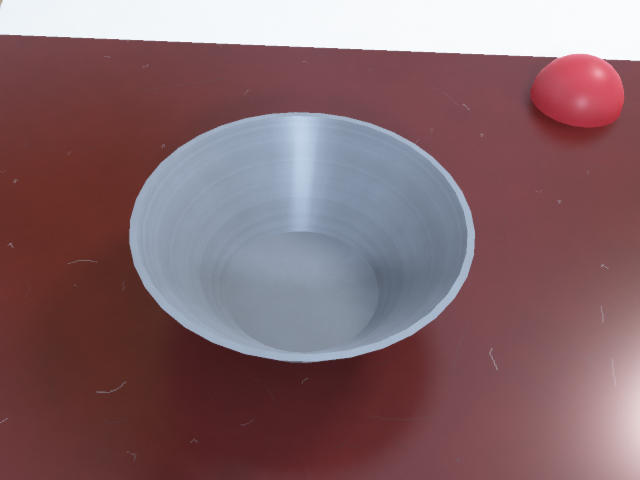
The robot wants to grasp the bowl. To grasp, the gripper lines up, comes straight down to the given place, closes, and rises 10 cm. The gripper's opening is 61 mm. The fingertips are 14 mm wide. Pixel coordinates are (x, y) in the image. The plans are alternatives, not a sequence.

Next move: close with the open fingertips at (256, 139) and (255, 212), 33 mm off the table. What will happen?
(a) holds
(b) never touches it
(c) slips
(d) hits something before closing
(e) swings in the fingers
e

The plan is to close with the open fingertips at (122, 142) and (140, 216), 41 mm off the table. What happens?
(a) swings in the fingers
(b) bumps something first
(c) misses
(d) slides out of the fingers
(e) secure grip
b

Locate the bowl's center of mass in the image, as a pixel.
(302, 261)
